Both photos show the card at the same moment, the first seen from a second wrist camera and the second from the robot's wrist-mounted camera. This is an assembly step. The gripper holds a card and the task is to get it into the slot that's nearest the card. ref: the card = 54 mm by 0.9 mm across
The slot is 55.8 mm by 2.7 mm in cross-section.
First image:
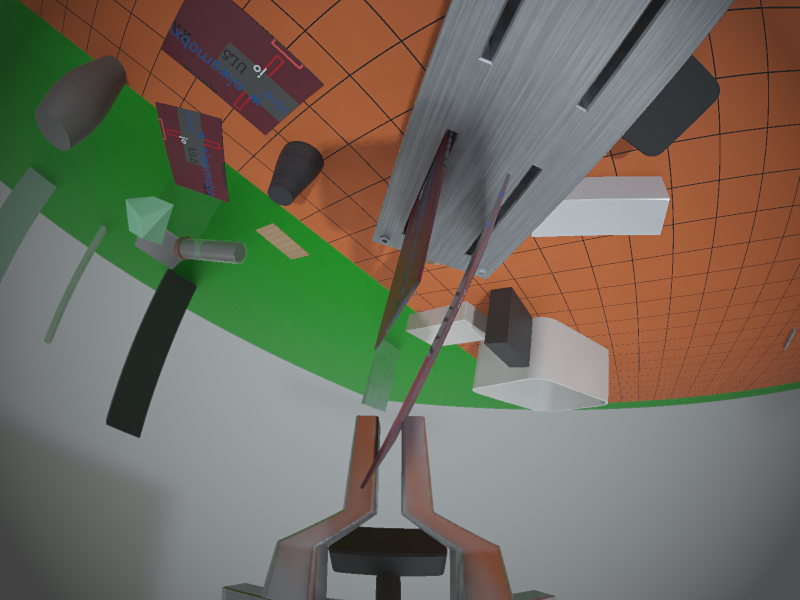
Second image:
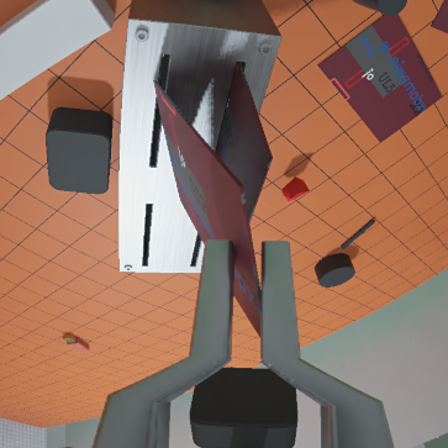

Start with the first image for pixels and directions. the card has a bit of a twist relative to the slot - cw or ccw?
ccw
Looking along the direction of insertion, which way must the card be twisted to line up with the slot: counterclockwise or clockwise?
clockwise
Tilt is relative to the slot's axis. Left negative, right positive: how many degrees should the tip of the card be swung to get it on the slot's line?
-16°
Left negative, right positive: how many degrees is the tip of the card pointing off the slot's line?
16°
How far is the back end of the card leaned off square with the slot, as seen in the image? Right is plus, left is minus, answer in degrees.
-16°
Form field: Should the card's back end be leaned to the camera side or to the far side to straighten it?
The back end should be leaned 14° to the camera side.
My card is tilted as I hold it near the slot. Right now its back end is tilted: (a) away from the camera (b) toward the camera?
a
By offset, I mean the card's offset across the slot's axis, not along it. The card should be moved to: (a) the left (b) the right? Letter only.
b
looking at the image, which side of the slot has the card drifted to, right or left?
left
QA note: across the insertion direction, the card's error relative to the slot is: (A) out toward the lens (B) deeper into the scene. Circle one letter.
A
